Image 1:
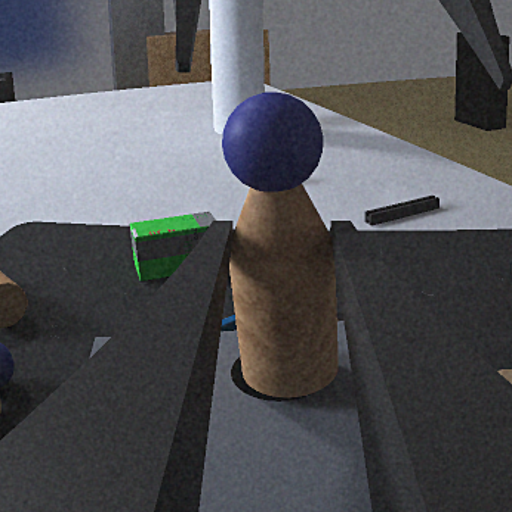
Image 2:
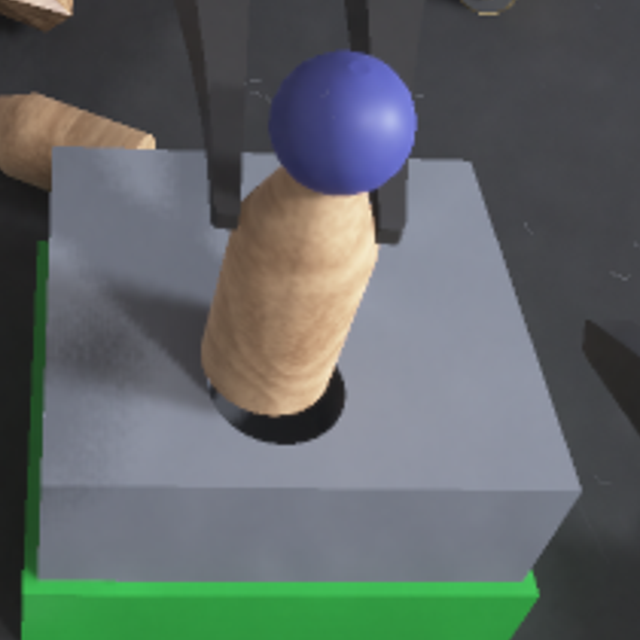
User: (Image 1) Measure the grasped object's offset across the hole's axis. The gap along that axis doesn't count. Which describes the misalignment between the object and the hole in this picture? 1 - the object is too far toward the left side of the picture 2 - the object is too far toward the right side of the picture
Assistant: 2
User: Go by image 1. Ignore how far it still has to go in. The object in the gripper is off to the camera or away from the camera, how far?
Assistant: To the camera, 3.0 mm.
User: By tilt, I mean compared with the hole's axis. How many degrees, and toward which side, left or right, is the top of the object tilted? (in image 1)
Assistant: 2 degrees, left
